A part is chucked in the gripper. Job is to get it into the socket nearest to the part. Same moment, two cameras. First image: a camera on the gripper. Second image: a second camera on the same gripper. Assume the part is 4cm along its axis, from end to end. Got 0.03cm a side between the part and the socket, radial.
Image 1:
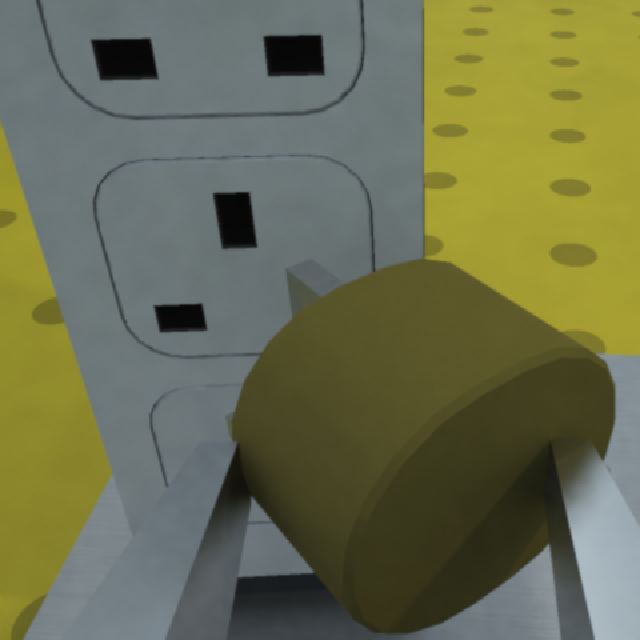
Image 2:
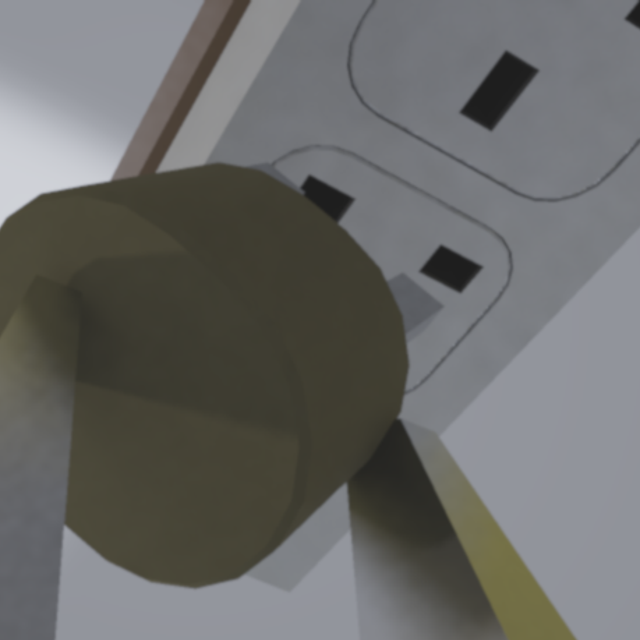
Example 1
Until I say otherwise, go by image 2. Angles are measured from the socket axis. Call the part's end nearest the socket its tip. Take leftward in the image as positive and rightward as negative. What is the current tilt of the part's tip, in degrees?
-26°

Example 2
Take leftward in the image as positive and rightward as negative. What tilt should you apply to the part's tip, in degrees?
26°

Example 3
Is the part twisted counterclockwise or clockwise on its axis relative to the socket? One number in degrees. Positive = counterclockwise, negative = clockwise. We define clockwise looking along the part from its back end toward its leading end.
1

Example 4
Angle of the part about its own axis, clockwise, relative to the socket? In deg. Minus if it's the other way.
-1

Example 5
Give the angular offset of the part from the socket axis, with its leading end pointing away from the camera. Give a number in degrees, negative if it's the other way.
24

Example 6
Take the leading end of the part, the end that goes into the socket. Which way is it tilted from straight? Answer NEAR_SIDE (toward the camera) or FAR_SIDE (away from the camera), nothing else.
FAR_SIDE

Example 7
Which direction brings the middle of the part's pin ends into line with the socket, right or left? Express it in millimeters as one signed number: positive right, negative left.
6.3

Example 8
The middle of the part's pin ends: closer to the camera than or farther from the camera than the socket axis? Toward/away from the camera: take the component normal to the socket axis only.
closer

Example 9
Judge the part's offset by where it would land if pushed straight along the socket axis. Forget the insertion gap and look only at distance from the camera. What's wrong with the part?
Too close to the camera.
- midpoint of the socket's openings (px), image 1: [242, 264]
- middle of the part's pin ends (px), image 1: [305, 331]
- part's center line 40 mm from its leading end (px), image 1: [496, 496]
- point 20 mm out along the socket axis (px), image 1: [225, 341]
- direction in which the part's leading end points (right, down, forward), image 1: [-0.62, -0.46, 0.64]
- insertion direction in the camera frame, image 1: [-0.07, -0.58, 0.81]
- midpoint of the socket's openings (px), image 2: [350, 285]
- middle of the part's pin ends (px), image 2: [305, 300]
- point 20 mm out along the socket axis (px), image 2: [365, 368]
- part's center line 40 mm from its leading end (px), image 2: [115, 394]
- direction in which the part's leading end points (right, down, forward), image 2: [0.54, -0.24, 0.81]
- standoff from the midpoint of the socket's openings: 15.0 mm
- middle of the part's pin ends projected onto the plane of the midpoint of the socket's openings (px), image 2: [299, 242]
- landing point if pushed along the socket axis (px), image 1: [310, 275]
